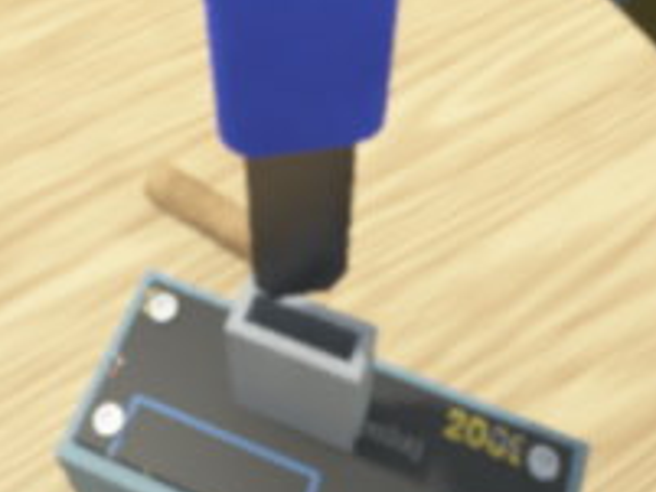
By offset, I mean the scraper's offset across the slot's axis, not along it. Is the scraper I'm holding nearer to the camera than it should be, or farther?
It's farther than it should be.
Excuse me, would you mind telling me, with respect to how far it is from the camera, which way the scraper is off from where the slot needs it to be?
Too far from the camera
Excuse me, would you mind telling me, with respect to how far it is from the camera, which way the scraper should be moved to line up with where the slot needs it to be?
Nearer the camera
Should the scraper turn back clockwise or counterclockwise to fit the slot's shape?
clockwise
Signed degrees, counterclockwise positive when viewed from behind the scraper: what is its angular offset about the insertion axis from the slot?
+30
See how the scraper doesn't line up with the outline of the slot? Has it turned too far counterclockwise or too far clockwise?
counterclockwise
